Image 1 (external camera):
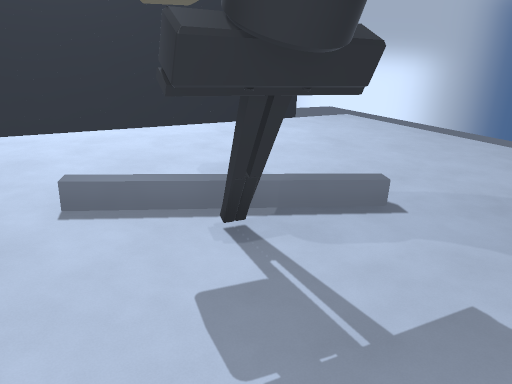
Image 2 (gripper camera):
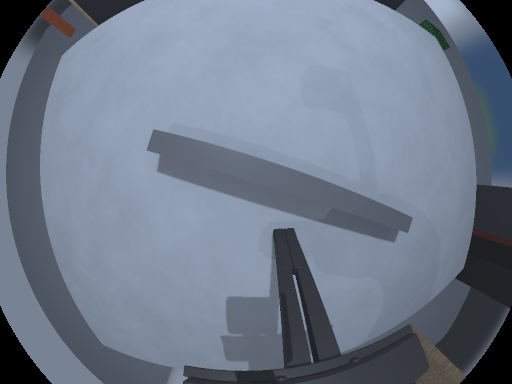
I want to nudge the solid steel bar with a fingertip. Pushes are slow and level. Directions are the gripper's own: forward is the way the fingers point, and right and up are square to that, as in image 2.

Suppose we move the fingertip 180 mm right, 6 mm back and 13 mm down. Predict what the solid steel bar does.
It slides along with almost no turn.

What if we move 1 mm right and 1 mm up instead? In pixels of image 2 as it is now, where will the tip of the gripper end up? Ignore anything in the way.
(284, 230)

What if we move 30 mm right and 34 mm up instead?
(326, 195)
